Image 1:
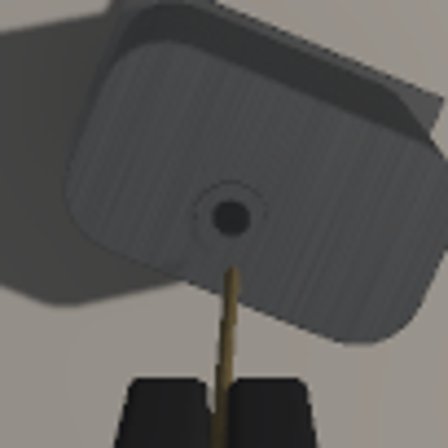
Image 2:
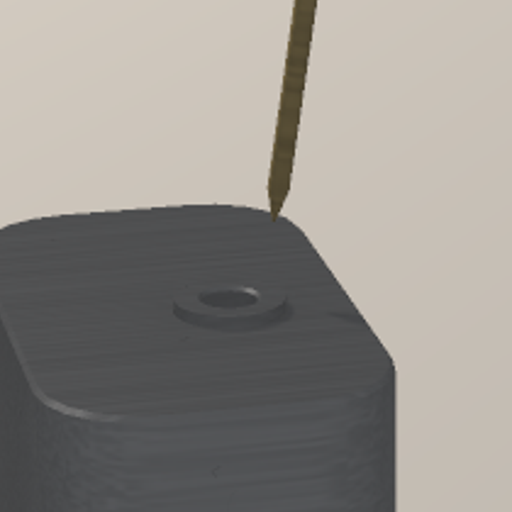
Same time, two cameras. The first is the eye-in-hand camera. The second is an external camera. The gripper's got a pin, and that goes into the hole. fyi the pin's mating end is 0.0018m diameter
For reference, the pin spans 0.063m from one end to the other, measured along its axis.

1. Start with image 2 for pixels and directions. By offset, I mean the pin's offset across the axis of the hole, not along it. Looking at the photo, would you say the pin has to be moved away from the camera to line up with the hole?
No
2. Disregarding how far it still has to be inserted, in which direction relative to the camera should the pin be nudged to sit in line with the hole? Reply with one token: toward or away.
toward
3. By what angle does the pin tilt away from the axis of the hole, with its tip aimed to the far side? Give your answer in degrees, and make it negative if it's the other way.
-3
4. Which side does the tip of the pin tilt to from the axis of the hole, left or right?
left
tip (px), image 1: [232, 265]
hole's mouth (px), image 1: [230, 218]
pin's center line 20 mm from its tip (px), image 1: [227, 337]
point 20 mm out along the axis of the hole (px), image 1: [233, 259]
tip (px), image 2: [273, 221]
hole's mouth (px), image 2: [229, 297]
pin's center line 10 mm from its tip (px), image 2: [290, 102]
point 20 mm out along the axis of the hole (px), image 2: [224, 58]
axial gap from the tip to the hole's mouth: 5.5 mm
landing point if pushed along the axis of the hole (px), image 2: [274, 284]
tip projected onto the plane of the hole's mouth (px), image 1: [232, 254]
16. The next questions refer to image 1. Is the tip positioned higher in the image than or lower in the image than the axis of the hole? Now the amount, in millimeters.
4.7 mm lower
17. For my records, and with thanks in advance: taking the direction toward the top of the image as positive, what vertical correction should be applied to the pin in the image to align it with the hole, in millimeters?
+4.7 mm
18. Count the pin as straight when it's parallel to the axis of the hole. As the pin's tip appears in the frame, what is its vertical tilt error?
Tip tilted up
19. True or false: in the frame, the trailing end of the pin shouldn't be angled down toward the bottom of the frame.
True
